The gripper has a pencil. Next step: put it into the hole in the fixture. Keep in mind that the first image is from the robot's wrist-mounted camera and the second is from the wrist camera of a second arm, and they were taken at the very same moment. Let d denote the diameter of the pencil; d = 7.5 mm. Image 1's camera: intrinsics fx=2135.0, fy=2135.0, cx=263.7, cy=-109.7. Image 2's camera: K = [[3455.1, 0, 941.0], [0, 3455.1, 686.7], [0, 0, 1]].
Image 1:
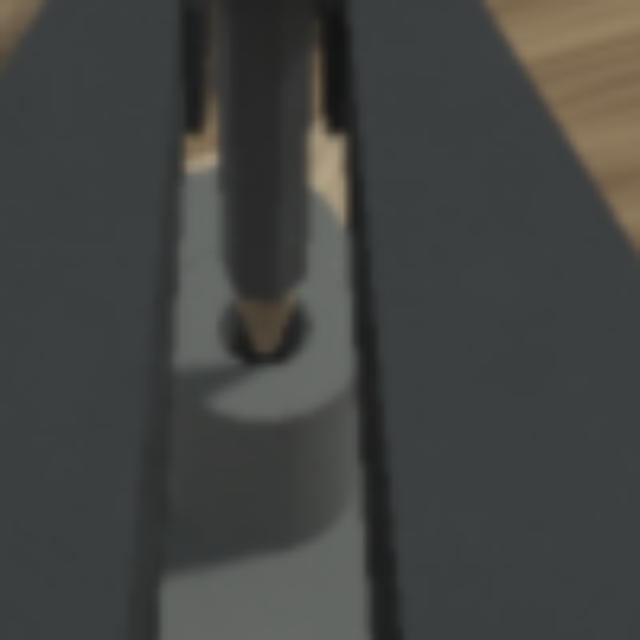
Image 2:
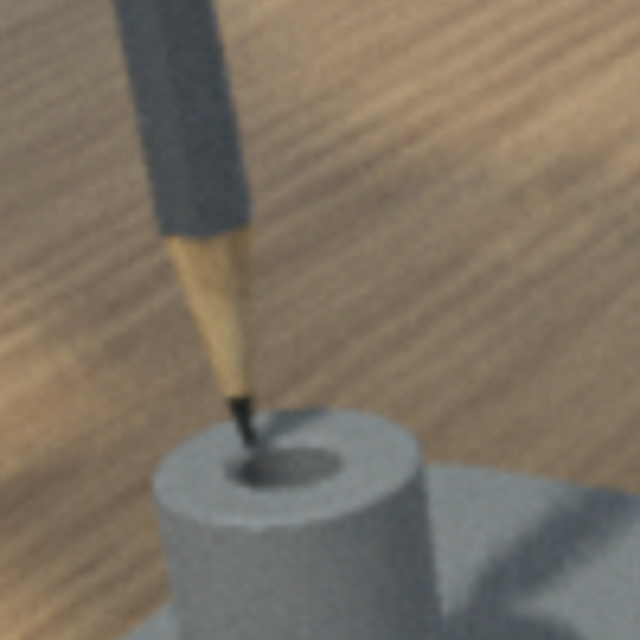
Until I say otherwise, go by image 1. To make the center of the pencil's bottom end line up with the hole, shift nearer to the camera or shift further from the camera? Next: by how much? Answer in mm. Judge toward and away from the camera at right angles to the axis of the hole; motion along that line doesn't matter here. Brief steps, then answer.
Image 1: lower end at (264, 363), hole at (261, 325)
Image 2: lower end at (249, 445), hole at (287, 461)
Let g be the gap along the axis, d the offset away from image 1's camera, and s the offset to the right in image 1
s ≈ 0.3 mm
In image 1 it looks -3.5 mm out along the axis: 0.53 g + 0.85 d = -3.5
In image 2 it looks 1.6 mm out along the axis: 0.91 g - 0.34 d - 0.24 s = 1.6
Solving: g = 0.2 mm, d = -4.3 mm
Answer: 4.3 mm further
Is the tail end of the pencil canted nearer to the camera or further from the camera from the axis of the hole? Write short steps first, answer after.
Lower end at (264, 363)
50 mm back along its center line: (263, 47)
If it were straight, that would be at (264, 9)
The difference has a component of 37.3 px nearer to the camera
At about 10.35 px/mm, that's 37.3 / 10.35 = 3.6 mm
Its tail end leans asin(3.6 / 50) = 4° that way, so its lower end points further from the camera
Answer: nearer
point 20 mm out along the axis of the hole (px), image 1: (261, 199)
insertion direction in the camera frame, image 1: [0.00, 0.69, 0.72]
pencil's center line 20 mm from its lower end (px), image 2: (200, 190)
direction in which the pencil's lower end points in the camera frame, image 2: [0.09, 0.89, 0.44]
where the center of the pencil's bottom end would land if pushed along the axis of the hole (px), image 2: (249, 447)
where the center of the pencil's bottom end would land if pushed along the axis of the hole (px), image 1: (264, 364)
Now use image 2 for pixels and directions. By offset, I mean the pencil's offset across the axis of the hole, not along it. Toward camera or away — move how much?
3.3 mm toward the camera.
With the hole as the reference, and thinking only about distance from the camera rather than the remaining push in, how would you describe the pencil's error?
Further from the camera than the target
